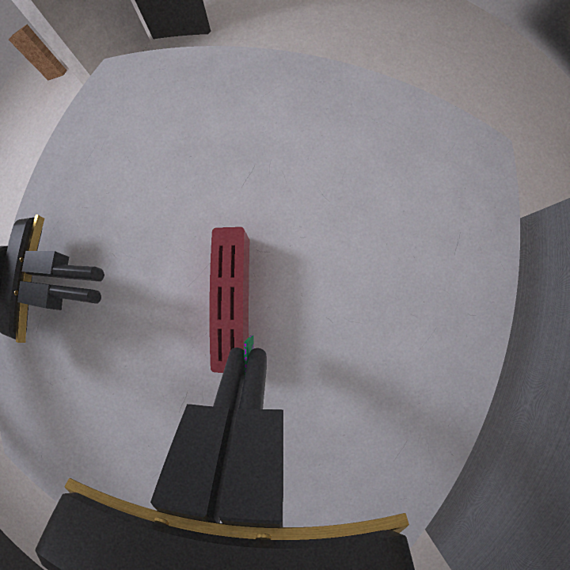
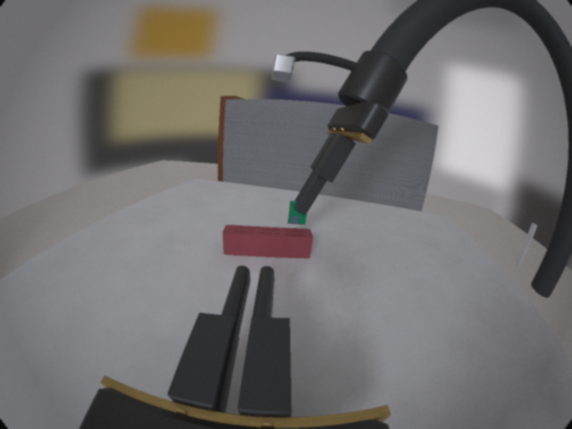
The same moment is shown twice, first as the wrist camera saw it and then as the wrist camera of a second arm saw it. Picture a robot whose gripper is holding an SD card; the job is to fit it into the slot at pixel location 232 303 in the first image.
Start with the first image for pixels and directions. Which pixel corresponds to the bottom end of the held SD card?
(252, 351)

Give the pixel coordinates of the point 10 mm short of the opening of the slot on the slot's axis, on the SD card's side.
(229, 303)

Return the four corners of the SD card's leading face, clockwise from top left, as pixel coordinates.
(250, 335), (253, 335), (254, 367), (251, 367)

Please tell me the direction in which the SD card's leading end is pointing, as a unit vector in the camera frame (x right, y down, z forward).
[0.00, 0.06, 1.00]

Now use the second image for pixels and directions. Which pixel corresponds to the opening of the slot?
(270, 229)

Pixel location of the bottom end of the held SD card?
(296, 224)

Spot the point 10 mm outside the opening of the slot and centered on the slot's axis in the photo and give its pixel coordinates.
(270, 222)

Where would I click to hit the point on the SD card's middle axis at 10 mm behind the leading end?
(297, 217)

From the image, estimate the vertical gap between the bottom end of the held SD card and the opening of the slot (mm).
3

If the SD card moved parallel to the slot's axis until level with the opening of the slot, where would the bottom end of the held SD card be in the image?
(296, 225)

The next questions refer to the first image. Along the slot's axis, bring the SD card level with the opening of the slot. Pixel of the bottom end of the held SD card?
(252, 350)

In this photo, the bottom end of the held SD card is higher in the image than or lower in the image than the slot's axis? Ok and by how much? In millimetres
35 mm lower

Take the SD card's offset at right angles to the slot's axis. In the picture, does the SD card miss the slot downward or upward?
It misses downward in the picture.

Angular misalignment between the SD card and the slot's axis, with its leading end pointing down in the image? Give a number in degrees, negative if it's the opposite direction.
-1

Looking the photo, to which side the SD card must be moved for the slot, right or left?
Left

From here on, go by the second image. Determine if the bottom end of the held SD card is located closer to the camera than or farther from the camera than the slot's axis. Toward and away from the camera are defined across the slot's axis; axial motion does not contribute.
Farther

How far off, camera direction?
18 mm too far from the camera.
